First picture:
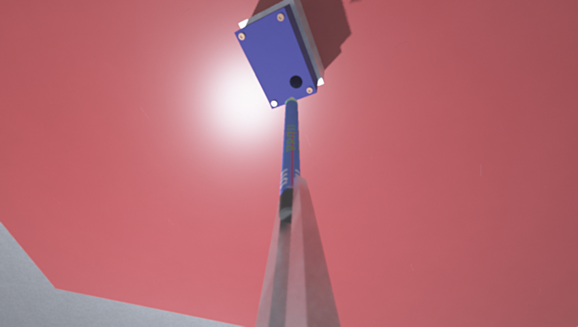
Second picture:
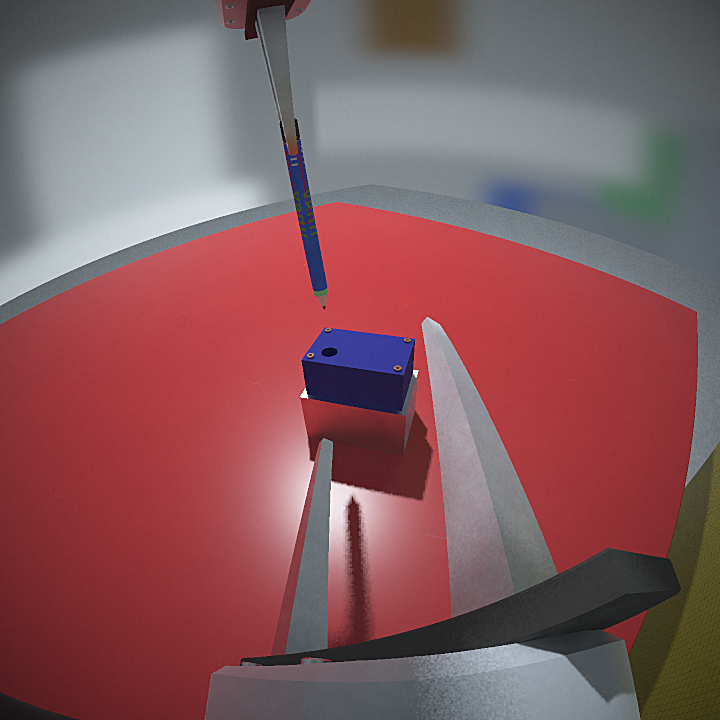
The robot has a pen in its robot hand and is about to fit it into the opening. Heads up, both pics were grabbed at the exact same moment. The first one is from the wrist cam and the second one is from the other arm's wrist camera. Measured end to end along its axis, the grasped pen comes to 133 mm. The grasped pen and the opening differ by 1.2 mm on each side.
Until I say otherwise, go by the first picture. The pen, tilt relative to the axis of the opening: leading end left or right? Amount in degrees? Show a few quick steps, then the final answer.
Leading end at [291, 97]
50 mm back along its center line: [291, 125]
If it were straight, that would be at [282, 124]
The difference has a component of 8.7 px right
At about 1.45 px/mm, that's 8.7 / 1.45 = 6.0 mm
Its tail end leans asin(6.0 / 50) = 7° that way, so its leading end points left
So: 7° left
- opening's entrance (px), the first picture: [296, 82]
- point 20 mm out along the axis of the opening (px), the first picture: [293, 89]
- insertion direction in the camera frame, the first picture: [0.14, -0.58, 0.80]
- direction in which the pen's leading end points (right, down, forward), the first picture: [0.01, -0.60, 0.80]
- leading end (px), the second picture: [324, 309]
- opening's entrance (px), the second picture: [329, 352]
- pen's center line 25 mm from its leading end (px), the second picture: [318, 278]
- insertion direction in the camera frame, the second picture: [0.02, 0.81, 0.58]
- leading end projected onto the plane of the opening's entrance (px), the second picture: [328, 352]
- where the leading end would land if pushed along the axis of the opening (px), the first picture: [296, 82]
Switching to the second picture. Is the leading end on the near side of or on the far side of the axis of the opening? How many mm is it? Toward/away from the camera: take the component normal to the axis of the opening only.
0.2 mm to the near side
